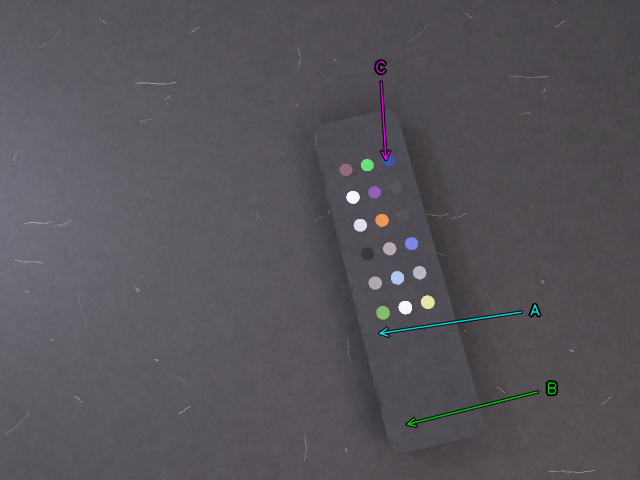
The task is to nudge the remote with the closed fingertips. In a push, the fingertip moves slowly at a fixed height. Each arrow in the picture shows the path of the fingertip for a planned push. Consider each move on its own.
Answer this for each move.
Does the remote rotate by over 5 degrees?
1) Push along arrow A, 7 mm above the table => Yes.
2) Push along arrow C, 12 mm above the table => No.
